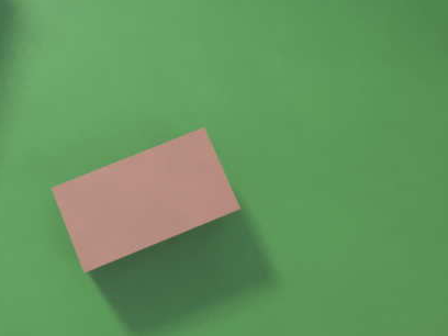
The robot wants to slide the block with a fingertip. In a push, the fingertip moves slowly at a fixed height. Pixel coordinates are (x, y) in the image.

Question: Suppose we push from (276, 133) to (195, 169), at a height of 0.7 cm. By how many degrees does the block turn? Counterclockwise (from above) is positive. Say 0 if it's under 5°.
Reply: 0
